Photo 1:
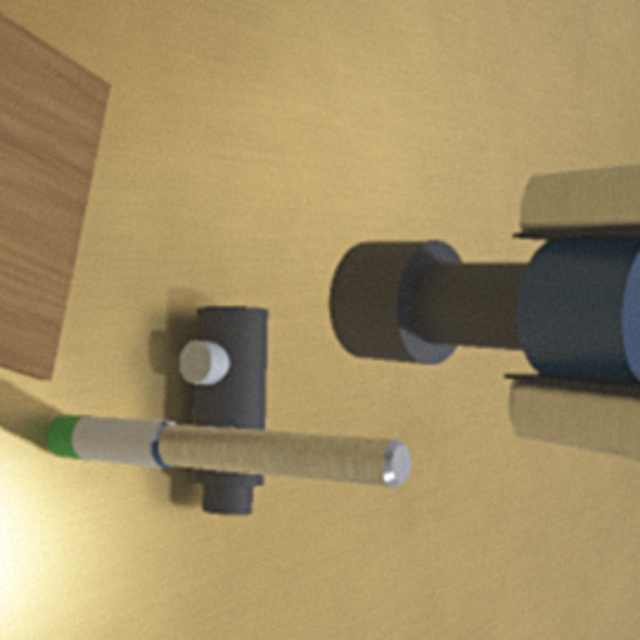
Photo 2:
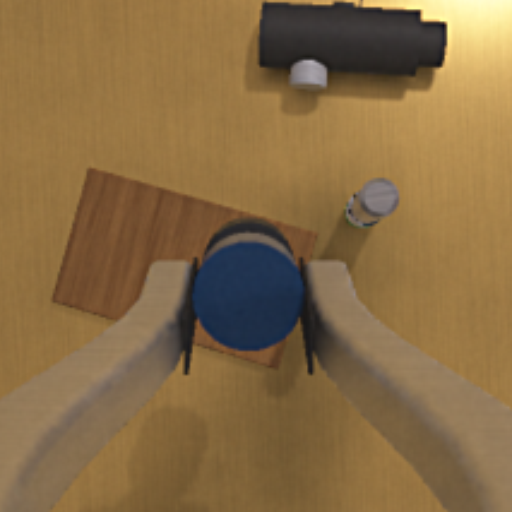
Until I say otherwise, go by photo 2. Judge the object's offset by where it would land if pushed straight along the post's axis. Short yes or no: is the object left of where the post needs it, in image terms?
Yes
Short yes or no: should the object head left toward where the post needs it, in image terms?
No
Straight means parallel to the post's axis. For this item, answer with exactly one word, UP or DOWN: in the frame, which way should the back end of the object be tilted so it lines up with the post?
UP
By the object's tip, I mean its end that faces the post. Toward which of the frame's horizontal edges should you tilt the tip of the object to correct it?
Toward the bottom edge
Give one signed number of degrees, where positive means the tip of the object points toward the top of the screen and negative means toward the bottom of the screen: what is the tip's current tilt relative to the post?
6
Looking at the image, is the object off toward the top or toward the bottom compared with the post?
It's off toward the bottom of the image.
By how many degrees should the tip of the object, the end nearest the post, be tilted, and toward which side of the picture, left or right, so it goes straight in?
5° to the right
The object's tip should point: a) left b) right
b
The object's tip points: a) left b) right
a
